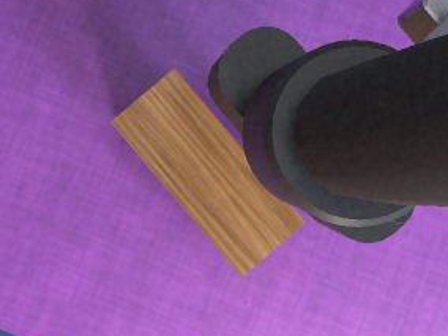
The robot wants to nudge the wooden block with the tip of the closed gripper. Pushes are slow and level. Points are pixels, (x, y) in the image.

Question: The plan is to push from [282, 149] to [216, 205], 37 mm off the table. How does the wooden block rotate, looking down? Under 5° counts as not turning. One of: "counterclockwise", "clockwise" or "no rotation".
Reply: clockwise
